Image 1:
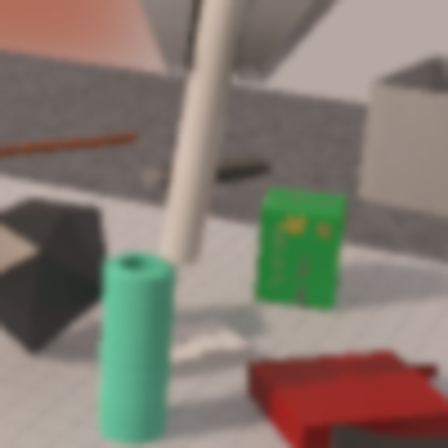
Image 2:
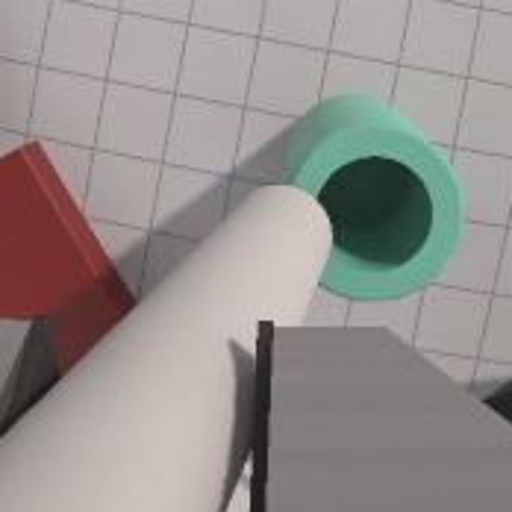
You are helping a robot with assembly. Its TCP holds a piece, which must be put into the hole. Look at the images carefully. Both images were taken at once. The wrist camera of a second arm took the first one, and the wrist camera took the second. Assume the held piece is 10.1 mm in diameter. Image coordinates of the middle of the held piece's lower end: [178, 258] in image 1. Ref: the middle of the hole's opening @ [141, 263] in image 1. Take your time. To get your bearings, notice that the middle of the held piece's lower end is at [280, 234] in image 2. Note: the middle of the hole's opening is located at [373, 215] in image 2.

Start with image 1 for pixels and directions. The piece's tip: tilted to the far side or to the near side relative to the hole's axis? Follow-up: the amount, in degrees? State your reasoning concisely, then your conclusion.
If it were straight, the piece would be seen about 70° from end-on
It's seen about 69° from end-on
Its back end leans 70 - 69 = 1° to the near side, so its tip points to the far side
Answer: 1 deg to the far side
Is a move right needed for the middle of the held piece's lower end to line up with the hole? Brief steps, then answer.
Tip at [178, 258], hole at [141, 263]
Gap along the axis ≈ 1.9 mm
Pushed straight in, it lands at [178, 266]
Its miss has a component of 36.8 px right
Scale that way ≈ 4.0 px/mm
Offset = 36.8 / 4.0 = 9.2 mm
Answer: No
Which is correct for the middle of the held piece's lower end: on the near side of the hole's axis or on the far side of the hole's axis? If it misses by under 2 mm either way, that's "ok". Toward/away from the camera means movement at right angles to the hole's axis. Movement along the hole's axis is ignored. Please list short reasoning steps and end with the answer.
Tip at [178, 258], hole at [141, 263]
Gap along the axis ≈ 1.9 mm
Pushed straight in, it lands at [178, 266]
Its miss has a component of 0.7 px to the near side
Scale that way ≈ 1.39 px/mm
Offset = 0.7 / 1.39 = 0.5 mm
Answer: ok
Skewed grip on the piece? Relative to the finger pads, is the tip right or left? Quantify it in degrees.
6 deg left
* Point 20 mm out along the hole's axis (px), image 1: [146, 186]
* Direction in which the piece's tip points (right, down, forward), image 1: [-0.17, 0.95, 0.26]
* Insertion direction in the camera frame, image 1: [-0.06, 0.97, 0.24]
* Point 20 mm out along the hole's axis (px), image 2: [390, 258]
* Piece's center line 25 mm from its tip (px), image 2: [239, 298]
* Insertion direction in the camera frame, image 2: [0.00, 0.01, 1.00]
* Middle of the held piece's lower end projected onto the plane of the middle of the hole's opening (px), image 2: [280, 231]
